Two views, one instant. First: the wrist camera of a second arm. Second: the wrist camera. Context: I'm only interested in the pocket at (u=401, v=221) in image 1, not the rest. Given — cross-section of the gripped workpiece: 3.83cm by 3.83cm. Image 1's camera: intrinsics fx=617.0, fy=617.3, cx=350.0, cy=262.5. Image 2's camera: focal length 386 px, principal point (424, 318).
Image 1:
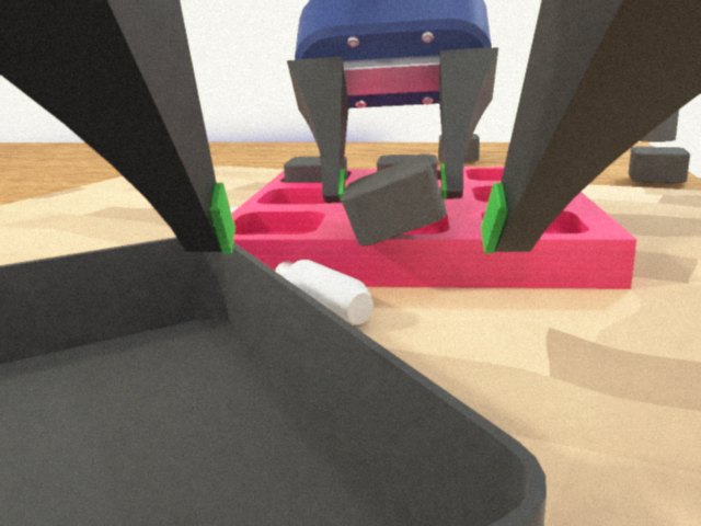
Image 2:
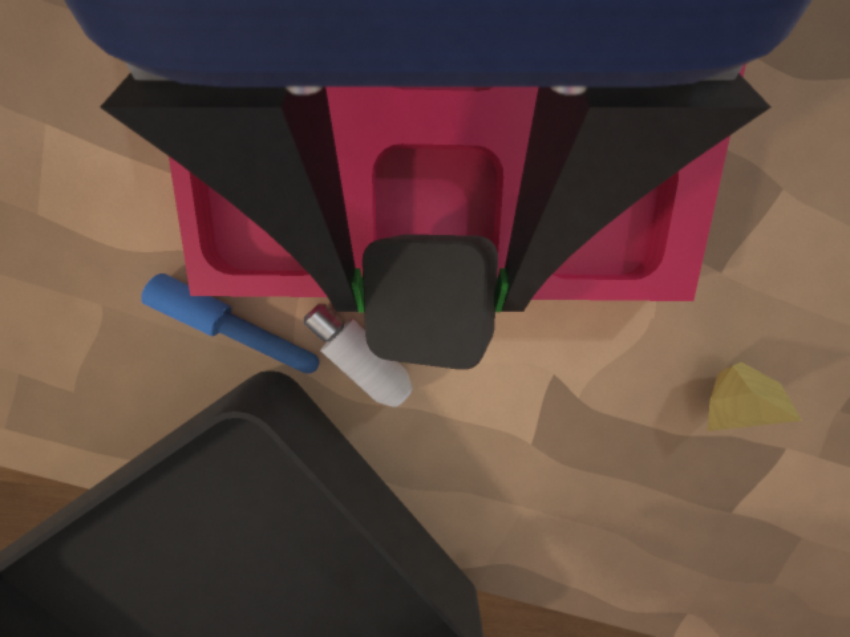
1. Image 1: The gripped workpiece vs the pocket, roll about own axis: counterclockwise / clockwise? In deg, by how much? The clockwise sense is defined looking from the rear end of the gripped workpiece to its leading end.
counterclockwise, 1 deg

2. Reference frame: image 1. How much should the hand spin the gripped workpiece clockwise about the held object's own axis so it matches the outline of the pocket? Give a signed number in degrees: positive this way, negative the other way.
1

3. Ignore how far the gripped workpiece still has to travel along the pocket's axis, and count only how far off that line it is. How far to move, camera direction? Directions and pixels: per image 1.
25.6 mm away from the camera.

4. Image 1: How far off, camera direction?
25.6 mm too close to the camera.

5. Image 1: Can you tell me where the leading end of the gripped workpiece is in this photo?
(403, 222)

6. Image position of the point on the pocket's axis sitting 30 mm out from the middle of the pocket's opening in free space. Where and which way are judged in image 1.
(400, 157)

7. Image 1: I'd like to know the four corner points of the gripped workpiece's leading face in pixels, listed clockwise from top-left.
(365, 225), (442, 198), (446, 218), (359, 249)

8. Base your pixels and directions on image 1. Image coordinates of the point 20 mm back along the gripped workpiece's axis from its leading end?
(386, 178)

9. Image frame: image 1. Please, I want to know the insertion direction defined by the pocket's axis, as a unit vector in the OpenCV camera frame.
[0.03, 0.95, 0.31]

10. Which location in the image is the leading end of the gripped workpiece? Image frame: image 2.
(441, 291)

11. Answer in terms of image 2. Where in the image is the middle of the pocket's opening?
(437, 214)

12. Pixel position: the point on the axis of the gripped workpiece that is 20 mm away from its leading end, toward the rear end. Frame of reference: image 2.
(422, 304)

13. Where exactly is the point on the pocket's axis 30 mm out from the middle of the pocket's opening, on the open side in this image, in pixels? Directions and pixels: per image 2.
(443, 216)

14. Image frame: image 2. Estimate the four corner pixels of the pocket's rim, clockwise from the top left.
(371, 142), (505, 145), (496, 278), (374, 276)

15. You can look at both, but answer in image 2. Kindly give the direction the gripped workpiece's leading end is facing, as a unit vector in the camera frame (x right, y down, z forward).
[0.31, -0.27, 0.91]

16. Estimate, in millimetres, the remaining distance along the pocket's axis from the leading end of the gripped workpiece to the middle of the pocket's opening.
6.4 mm

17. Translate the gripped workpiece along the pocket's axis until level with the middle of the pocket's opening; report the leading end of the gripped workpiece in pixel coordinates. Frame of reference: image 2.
(439, 287)

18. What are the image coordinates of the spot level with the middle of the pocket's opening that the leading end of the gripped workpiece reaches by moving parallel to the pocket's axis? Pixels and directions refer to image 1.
(403, 236)
